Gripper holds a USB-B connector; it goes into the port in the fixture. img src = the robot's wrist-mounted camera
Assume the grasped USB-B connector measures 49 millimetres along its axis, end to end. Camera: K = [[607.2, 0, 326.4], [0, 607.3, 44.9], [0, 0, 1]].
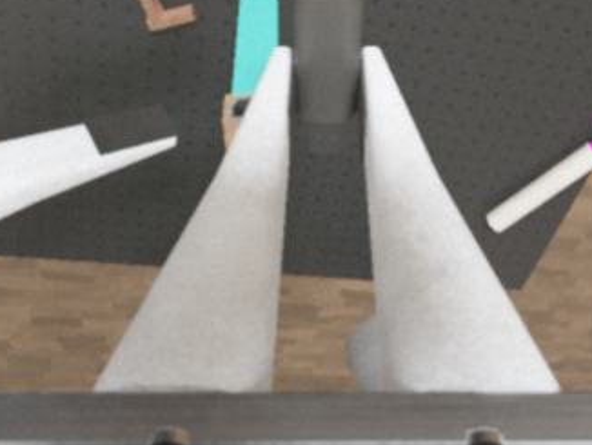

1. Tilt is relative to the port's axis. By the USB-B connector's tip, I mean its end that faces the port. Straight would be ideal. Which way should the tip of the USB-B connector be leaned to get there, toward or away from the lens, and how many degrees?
Toward the lens, 7°
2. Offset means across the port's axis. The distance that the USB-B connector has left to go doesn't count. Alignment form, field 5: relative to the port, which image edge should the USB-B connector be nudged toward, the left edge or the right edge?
Left edge
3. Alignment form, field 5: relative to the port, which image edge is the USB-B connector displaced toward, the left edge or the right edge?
Right edge
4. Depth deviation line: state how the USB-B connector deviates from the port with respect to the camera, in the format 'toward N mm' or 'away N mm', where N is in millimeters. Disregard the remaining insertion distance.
toward 19.3 mm
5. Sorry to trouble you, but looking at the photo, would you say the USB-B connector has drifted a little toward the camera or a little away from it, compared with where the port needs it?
toward
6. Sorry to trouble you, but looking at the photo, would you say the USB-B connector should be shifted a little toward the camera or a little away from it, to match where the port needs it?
away
